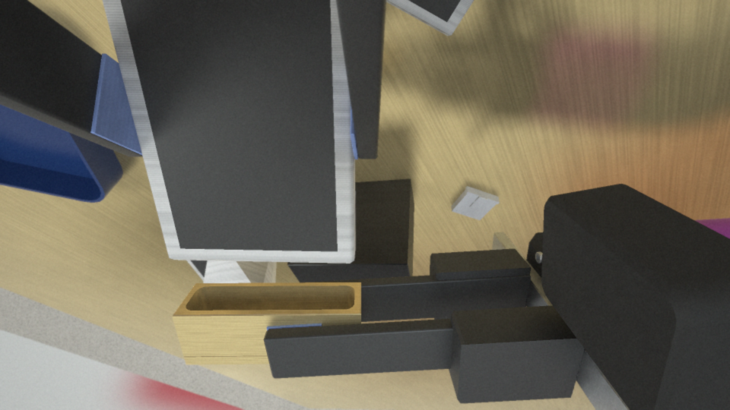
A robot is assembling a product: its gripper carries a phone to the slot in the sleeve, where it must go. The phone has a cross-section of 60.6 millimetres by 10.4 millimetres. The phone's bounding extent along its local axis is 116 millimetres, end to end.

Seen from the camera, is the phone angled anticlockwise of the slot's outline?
No
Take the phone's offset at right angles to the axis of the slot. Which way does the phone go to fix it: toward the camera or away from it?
Away from the camera, 10.9 mm.
